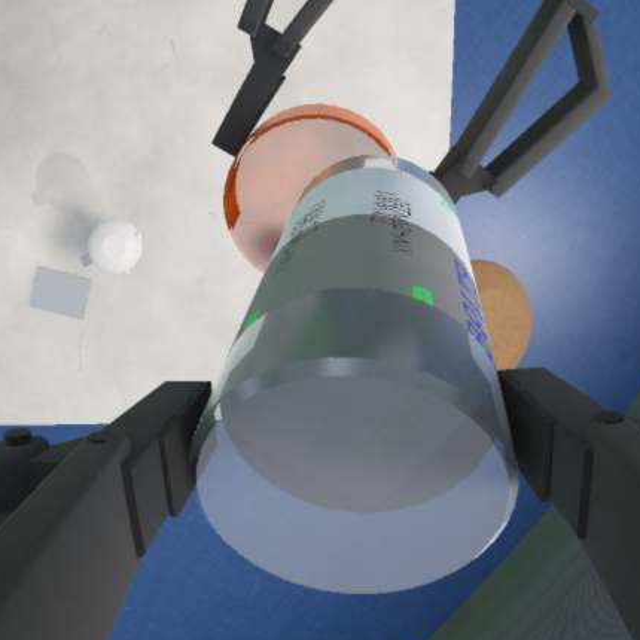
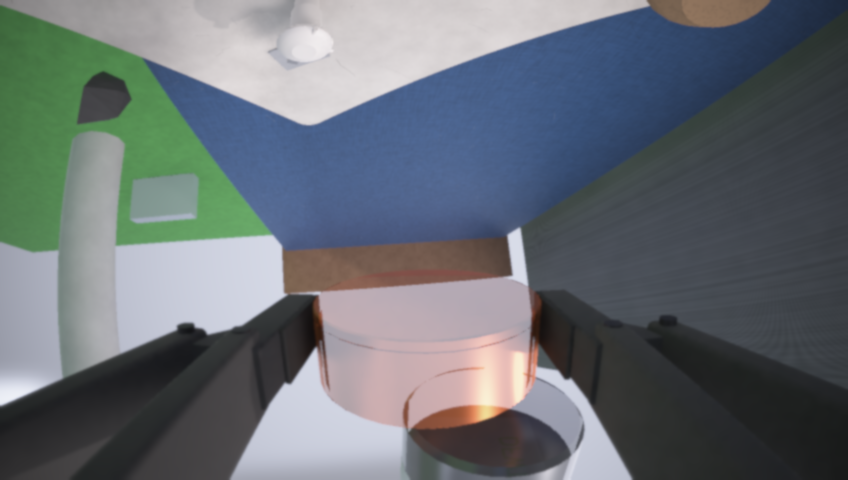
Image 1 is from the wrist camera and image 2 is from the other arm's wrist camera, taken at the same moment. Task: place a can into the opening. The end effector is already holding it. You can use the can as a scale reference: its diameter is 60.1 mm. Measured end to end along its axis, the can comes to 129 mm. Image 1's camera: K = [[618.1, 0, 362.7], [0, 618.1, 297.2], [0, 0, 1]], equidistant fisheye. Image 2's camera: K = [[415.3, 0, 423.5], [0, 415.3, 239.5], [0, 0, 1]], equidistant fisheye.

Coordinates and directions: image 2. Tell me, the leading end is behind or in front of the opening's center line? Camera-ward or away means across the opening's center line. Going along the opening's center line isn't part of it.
in front
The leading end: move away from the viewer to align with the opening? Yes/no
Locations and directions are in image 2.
yes
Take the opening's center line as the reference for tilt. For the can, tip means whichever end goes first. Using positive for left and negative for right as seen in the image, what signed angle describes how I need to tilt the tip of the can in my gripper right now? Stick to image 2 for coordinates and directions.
4°
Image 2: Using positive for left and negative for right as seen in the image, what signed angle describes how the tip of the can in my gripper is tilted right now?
-4°
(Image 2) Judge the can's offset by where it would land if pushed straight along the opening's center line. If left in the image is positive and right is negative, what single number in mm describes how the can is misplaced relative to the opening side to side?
-22 mm
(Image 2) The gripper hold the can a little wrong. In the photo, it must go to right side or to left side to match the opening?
Left side
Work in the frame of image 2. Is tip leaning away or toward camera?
toward
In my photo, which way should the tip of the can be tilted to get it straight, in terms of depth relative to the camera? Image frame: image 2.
Away from the camera
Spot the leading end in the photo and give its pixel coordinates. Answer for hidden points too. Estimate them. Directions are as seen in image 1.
(375, 234)
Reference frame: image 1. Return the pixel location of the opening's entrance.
(315, 206)
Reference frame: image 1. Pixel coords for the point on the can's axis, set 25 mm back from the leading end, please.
(372, 263)
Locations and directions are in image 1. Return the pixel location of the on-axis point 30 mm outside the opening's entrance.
(311, 235)
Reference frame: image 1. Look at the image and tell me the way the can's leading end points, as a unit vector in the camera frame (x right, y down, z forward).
[0.05, -0.46, 0.89]
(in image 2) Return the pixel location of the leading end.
(495, 409)
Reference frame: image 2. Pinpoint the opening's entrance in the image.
(427, 367)
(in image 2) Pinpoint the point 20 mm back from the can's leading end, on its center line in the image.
(488, 454)
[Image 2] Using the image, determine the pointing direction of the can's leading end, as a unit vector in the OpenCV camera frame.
[0.05, -0.97, -0.22]
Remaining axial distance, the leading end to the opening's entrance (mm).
13 mm
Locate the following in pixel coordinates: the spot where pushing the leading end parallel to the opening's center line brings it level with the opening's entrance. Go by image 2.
(497, 375)
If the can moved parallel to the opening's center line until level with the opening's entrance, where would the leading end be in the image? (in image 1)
(373, 222)
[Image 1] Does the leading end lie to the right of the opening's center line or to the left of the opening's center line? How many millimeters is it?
22 mm right
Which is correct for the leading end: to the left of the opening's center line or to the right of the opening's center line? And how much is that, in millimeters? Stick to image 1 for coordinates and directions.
22 mm right
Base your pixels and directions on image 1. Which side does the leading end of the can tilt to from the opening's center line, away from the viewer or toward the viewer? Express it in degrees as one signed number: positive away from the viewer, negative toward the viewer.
0
